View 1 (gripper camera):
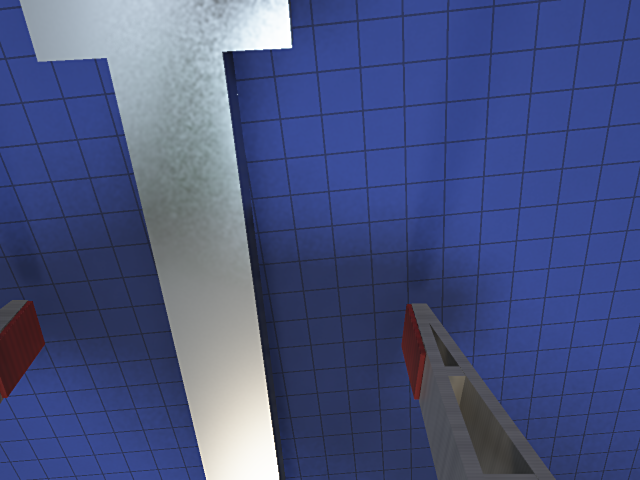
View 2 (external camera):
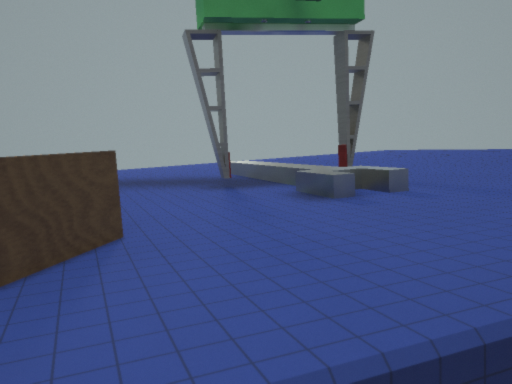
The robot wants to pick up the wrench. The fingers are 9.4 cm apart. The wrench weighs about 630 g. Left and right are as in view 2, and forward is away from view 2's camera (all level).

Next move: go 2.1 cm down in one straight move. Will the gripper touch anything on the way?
Yes
